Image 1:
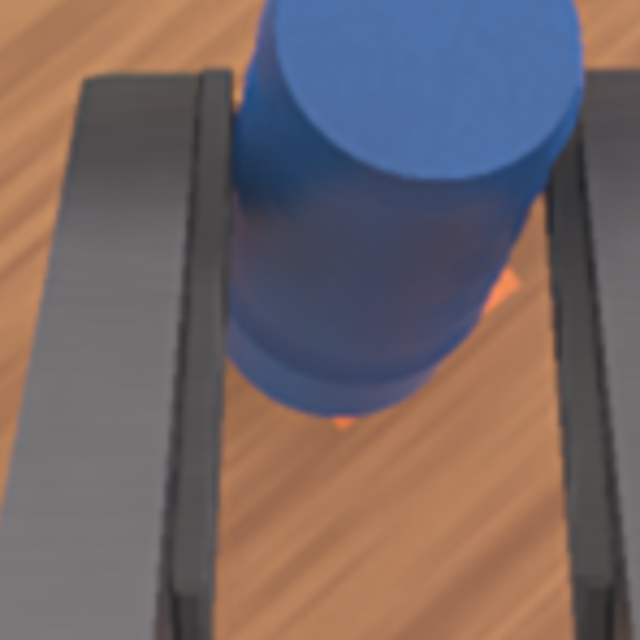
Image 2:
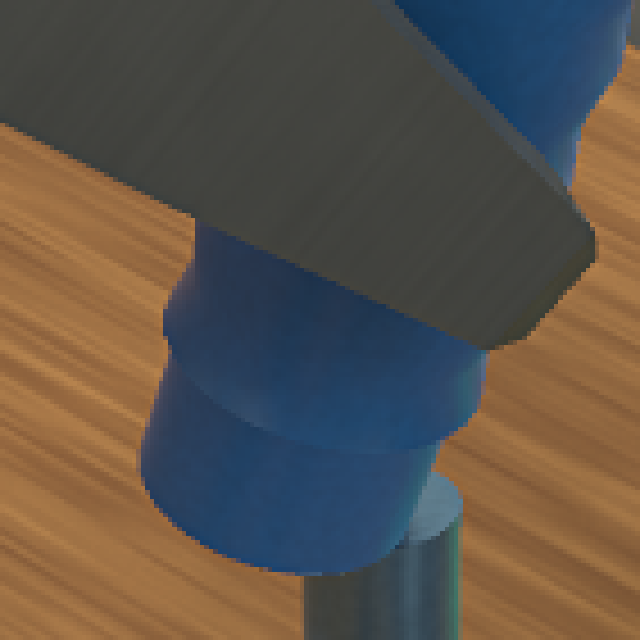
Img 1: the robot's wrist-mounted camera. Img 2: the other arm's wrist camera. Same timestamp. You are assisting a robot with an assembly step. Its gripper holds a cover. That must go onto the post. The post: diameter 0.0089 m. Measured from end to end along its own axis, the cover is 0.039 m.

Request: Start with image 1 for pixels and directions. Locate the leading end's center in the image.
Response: (333, 300)
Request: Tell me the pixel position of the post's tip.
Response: (332, 207)
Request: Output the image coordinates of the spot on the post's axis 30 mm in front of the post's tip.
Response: (322, 157)
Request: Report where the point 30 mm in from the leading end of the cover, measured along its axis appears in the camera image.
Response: (405, 103)
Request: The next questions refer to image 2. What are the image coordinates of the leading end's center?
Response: (272, 487)
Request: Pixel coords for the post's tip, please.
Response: (380, 506)
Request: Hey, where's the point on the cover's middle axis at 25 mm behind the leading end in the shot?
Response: (420, 81)
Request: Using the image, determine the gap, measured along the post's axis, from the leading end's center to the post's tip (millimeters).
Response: 2.6 mm
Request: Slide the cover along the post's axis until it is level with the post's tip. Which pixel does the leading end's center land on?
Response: (274, 527)
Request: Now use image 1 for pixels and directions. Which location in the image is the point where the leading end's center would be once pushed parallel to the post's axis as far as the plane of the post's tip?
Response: (334, 303)
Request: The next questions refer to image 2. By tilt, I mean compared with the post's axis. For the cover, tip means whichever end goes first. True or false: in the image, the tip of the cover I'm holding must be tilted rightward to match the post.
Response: True
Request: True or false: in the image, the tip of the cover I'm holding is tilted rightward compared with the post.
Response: False
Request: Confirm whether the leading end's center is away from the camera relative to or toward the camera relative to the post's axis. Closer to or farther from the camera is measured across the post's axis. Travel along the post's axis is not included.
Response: Toward
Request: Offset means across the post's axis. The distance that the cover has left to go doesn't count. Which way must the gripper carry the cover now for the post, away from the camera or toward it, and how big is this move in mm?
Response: Away from the camera, 1.4 mm.
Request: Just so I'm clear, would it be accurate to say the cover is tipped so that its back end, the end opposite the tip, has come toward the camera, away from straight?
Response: Yes
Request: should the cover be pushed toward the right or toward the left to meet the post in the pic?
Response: toward the right
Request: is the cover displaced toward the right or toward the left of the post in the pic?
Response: toward the left
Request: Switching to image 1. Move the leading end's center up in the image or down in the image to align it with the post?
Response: Up
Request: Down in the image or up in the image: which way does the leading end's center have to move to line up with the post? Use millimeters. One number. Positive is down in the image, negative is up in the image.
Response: -6.0
